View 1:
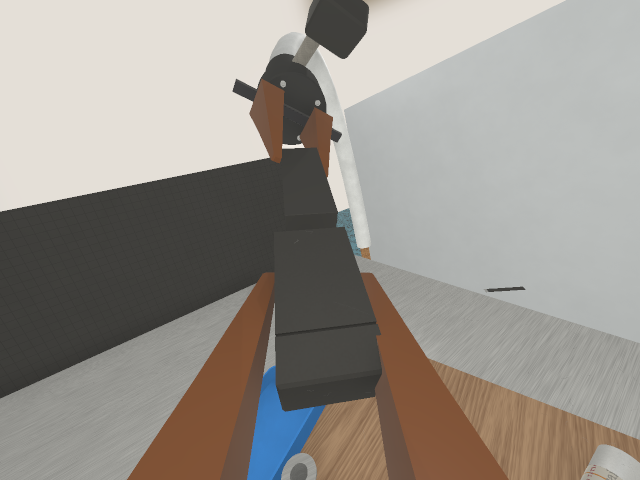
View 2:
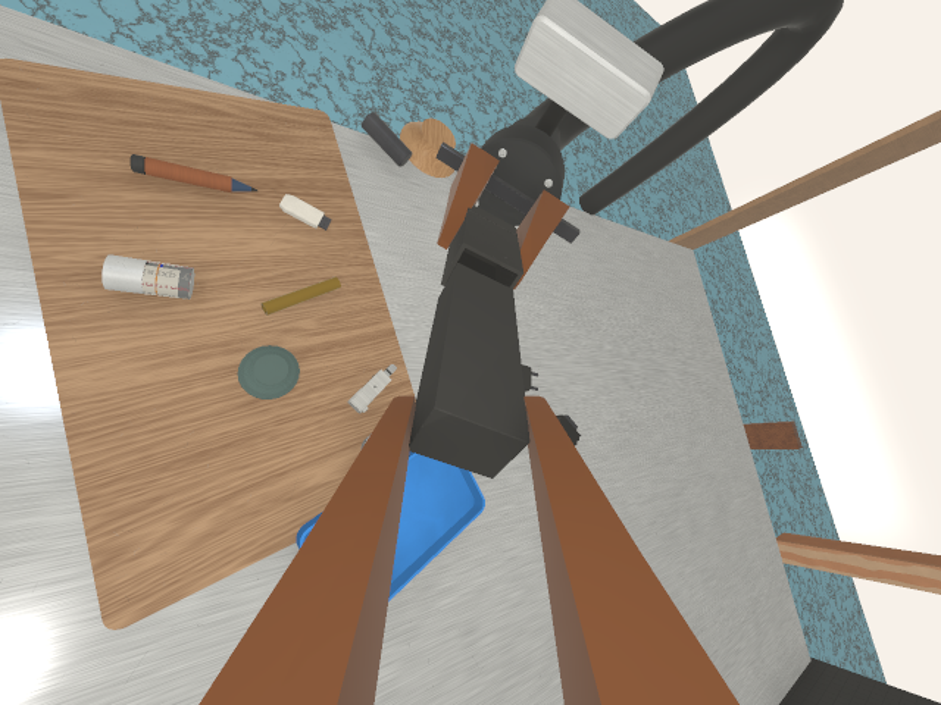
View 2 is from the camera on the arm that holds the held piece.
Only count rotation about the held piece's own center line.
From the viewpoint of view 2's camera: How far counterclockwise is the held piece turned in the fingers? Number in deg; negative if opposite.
-27
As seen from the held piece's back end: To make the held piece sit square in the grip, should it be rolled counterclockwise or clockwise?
counterclockwise
